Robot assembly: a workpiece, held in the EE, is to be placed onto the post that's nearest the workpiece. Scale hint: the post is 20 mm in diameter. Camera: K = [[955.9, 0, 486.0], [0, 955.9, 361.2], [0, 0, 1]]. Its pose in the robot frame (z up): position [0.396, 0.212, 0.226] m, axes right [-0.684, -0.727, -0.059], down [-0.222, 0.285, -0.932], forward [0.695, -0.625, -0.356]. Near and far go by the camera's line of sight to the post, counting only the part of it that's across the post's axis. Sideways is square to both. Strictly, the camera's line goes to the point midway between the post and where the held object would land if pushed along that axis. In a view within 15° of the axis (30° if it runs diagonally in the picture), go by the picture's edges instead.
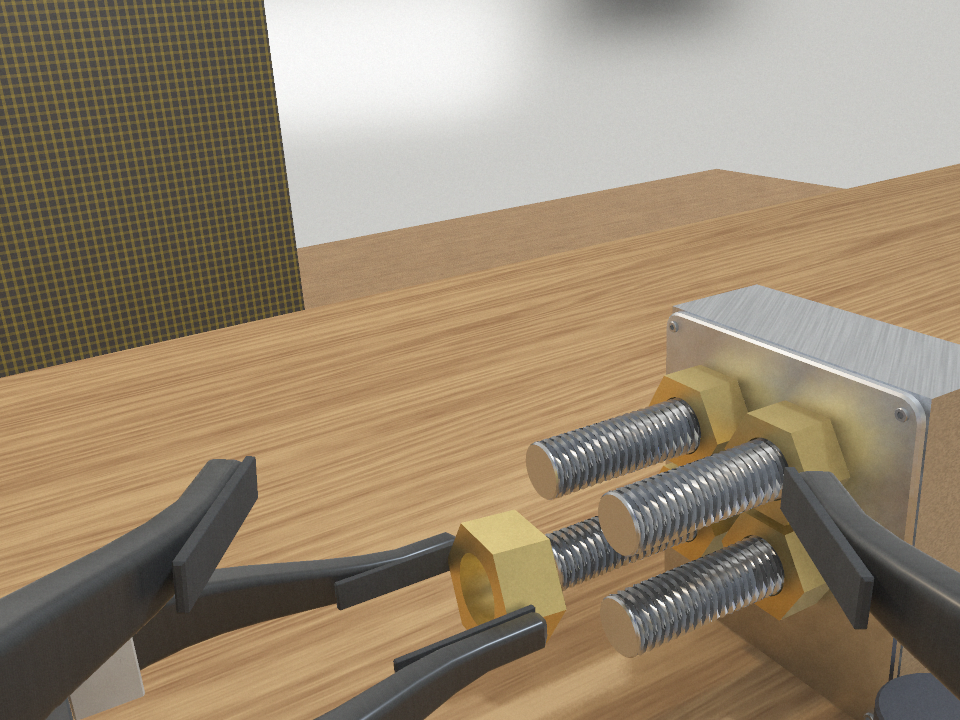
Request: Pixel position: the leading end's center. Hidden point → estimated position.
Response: (531, 575)
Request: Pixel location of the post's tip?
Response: (616, 524)
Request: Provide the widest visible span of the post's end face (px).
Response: 64 px
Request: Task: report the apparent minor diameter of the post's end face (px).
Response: 32 px
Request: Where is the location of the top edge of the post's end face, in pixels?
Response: (605, 495)
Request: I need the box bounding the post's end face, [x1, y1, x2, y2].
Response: [598, 494, 636, 555]
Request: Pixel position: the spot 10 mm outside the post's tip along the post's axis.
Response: (588, 535)
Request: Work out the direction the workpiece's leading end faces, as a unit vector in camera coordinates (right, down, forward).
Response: [0.89, -0.15, 0.43]
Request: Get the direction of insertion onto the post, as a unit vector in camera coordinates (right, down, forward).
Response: [0.87, -0.22, 0.45]
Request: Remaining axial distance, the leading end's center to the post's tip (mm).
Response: 29.3 mm
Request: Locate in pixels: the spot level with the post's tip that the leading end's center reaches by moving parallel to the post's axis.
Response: (617, 542)
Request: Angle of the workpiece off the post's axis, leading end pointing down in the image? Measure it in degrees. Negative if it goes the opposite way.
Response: 4
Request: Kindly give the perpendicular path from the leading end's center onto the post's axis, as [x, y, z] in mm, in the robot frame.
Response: [0.3, -0.1, 5.7]
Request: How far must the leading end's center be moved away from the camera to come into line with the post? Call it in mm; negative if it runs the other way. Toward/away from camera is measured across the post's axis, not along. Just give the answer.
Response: -3.2
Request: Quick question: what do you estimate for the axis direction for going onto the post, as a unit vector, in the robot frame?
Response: [-0.23, -0.97, 0.00]
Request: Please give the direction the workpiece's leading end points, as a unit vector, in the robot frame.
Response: [-0.27, -0.96, -0.06]
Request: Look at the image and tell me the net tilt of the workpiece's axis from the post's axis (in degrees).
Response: 4°
